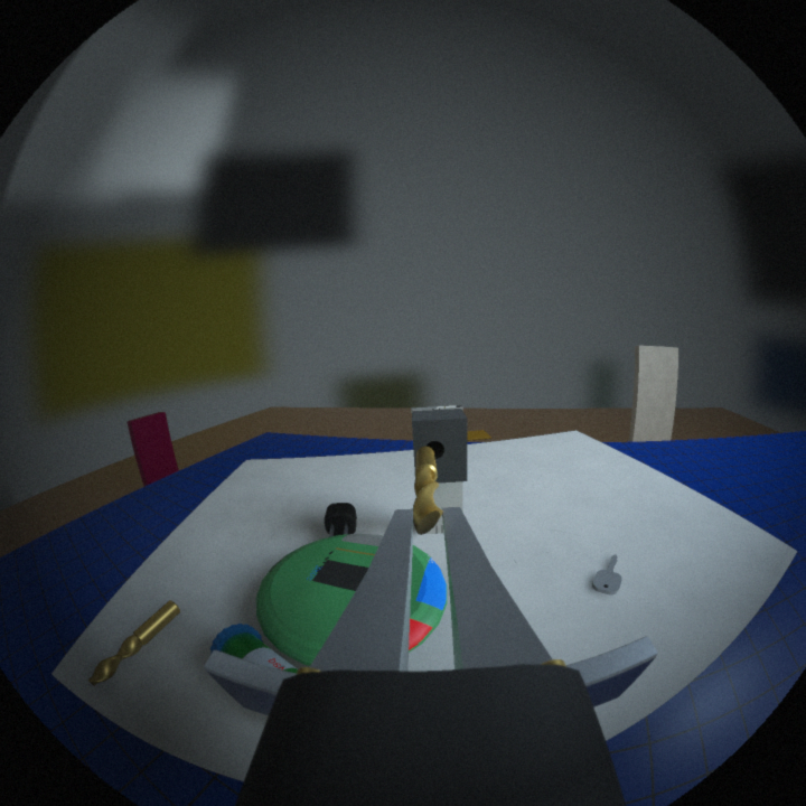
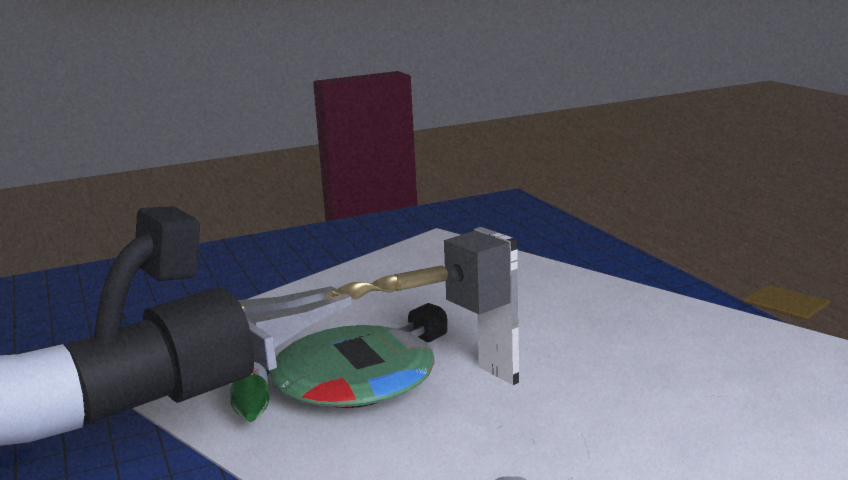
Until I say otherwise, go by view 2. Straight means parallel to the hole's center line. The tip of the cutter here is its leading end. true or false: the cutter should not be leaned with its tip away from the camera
true
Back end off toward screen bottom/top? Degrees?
Toward screen top, 6°
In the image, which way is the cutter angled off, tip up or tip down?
Tip down
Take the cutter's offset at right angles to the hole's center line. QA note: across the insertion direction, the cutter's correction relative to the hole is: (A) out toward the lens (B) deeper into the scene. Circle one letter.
A
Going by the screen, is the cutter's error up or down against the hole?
The error is up on the screen.
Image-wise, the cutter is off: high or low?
High
